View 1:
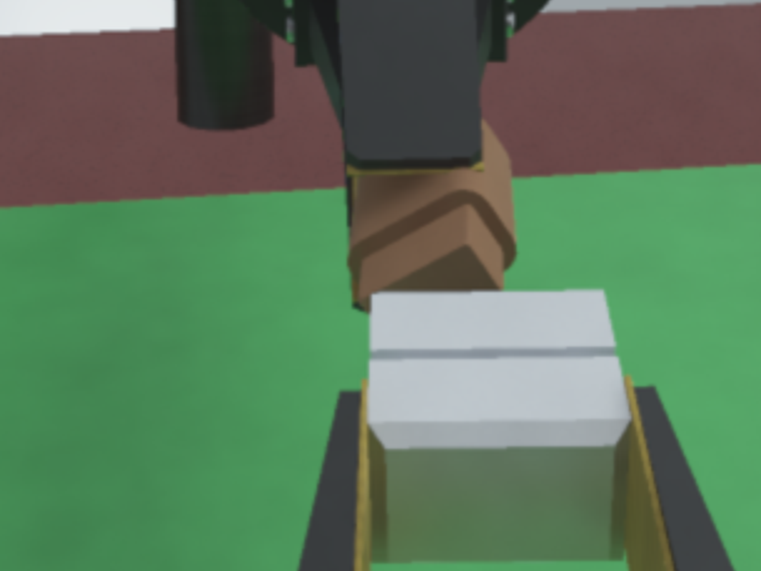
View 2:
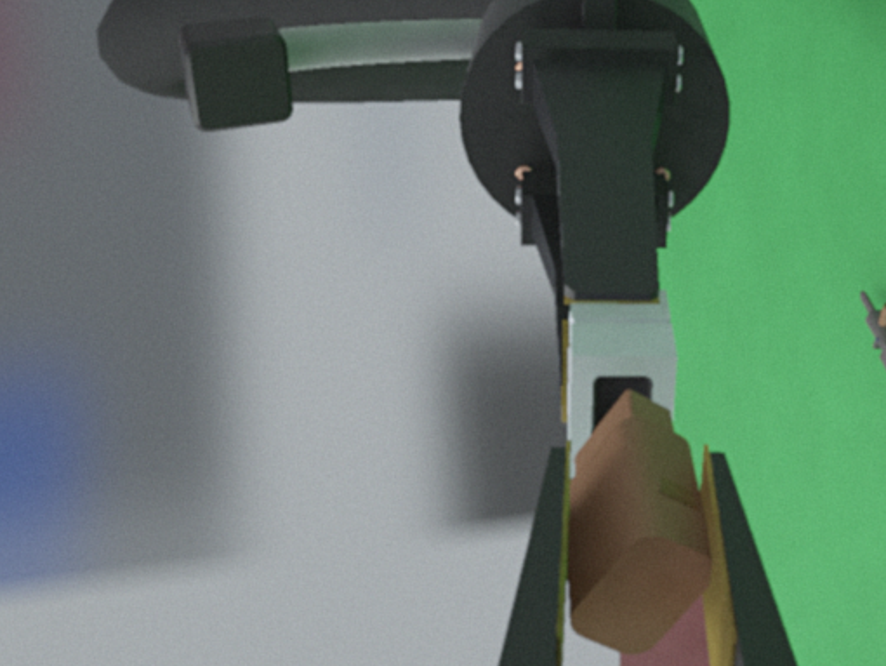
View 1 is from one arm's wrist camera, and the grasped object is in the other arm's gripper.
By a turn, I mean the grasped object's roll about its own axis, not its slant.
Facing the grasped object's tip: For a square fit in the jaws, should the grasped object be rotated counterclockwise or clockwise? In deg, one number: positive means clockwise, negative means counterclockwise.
+31.6
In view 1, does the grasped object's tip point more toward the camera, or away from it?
toward
